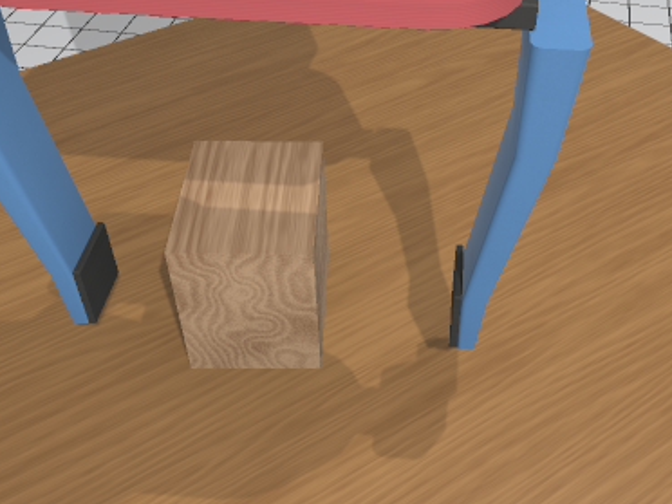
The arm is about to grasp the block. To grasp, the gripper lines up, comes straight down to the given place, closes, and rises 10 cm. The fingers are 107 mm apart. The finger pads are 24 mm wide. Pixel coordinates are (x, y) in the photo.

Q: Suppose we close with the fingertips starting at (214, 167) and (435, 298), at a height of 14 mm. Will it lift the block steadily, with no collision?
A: No
